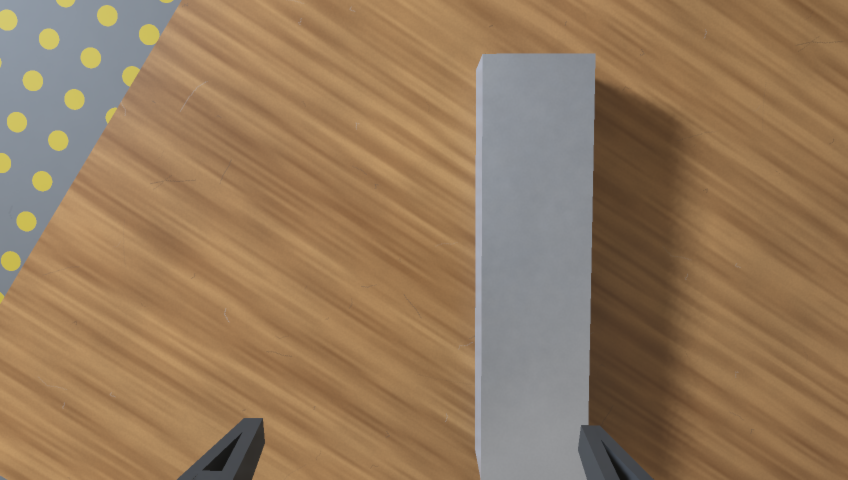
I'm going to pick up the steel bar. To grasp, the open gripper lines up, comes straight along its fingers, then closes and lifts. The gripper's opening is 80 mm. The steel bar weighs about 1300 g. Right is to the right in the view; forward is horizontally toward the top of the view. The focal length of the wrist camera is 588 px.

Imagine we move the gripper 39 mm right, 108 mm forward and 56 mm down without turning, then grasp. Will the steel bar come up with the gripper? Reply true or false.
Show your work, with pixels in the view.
Open fingertips: (420, 47) and (660, 52)
Their height above the table: 39 mm
Way in: clear.
Between the pads: nothing. They close 11 mm short of it.
Answer: false

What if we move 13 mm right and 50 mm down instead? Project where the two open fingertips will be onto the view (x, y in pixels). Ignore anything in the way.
(343, 371) and (579, 376)

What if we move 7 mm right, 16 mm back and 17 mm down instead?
(305, 459) and (585, 465)
